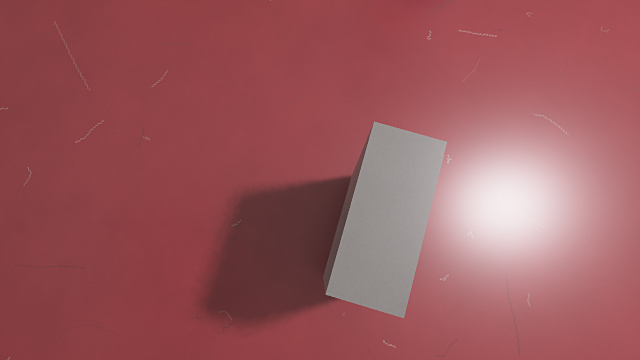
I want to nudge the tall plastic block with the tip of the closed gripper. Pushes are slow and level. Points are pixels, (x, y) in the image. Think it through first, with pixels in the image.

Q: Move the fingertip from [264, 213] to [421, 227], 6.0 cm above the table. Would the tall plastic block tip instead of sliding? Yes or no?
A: Center of mass: [370, 225]
The push is 6.0 cm up, and the edge of the base is 1.4 cm past the center of mass.
Tipping takes table friction over about 0.2, and most tables have more.
Answer: Yes
